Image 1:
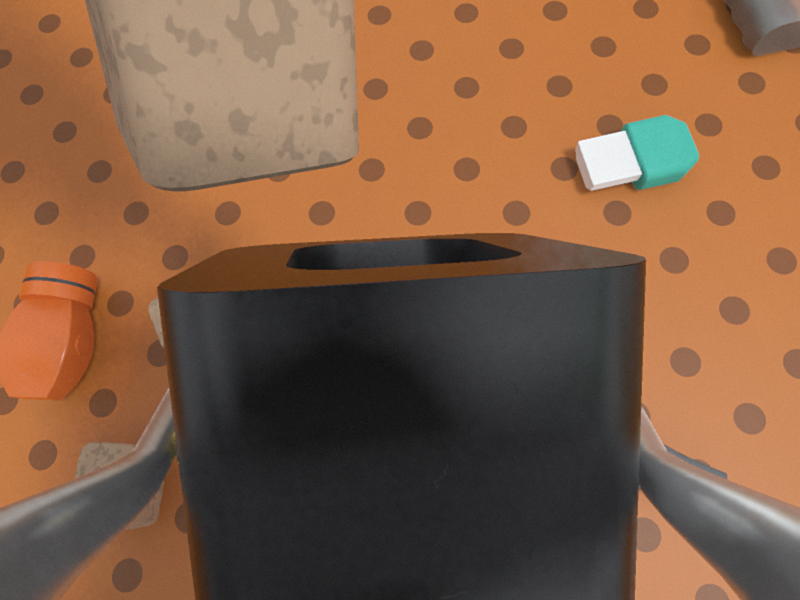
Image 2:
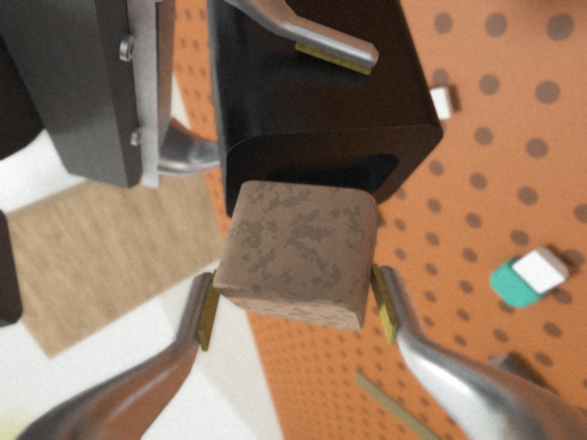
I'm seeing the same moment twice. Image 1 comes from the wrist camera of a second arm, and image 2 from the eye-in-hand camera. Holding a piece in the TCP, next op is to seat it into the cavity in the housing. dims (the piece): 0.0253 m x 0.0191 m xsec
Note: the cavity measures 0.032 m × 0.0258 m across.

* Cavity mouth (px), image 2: x=328, y=182
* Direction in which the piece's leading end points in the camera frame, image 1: [0.00, 0.85, 0.53]
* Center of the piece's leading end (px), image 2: x=312, y=207
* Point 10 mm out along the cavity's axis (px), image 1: x=391, y=168
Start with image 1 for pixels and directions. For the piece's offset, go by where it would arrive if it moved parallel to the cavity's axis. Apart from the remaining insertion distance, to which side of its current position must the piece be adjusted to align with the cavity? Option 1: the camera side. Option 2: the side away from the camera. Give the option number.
2
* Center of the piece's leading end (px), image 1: x=231, y=140
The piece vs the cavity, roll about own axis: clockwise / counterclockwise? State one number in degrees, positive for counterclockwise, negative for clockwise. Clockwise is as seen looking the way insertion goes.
21
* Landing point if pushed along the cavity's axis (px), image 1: x=243, y=268
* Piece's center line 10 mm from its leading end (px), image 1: x=214, y=31
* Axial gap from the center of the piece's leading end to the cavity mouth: 1.29 cm
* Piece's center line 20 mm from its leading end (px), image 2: x=290, y=307
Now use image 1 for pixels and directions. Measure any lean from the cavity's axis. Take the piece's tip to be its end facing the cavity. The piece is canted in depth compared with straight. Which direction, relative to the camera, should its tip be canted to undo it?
Toward the camera
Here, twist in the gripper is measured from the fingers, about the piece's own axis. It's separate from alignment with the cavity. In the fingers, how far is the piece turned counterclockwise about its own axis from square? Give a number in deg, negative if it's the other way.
11
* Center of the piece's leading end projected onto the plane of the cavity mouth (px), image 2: x=300, y=149
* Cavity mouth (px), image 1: x=395, y=250
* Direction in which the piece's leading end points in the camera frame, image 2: [0.21, -0.90, 0.39]
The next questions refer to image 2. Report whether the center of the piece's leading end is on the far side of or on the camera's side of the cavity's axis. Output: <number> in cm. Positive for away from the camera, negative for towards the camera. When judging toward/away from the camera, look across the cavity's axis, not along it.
-1.93
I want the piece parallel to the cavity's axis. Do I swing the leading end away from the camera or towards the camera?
Towards
